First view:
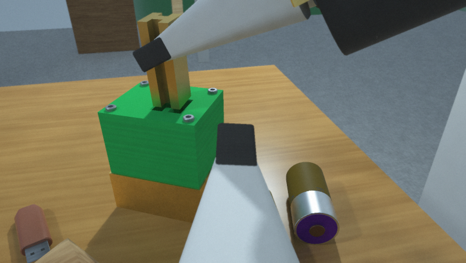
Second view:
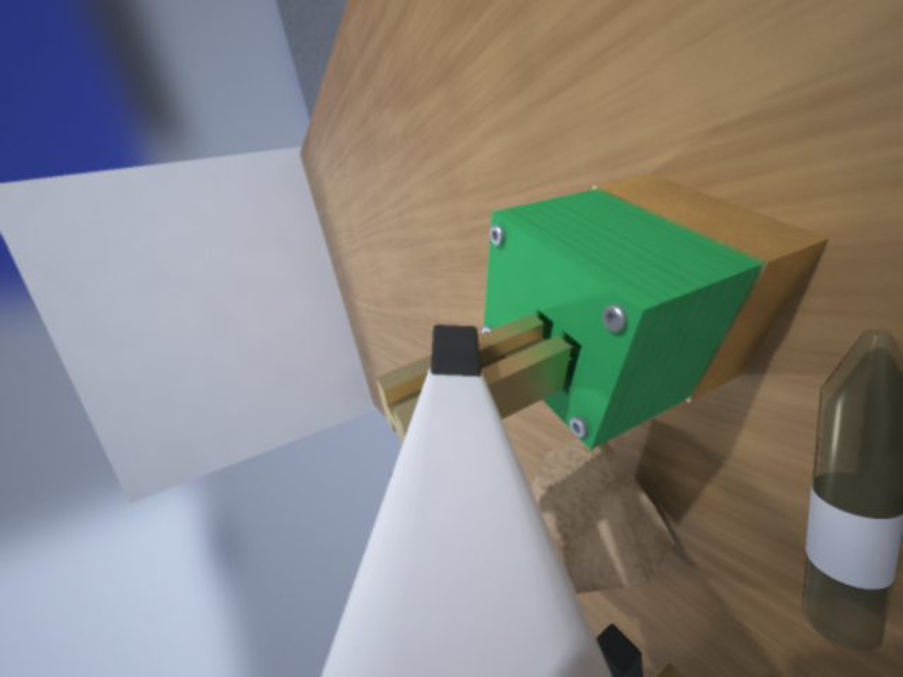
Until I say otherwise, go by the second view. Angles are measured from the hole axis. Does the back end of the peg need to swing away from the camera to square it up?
No
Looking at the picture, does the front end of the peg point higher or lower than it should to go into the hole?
higher
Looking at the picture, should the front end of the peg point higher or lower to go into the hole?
lower
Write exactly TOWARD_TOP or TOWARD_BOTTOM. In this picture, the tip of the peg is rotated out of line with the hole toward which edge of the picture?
TOWARD_TOP
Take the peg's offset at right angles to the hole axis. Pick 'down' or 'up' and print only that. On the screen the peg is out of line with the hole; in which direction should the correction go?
down
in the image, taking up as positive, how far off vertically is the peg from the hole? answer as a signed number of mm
+0.7 mm
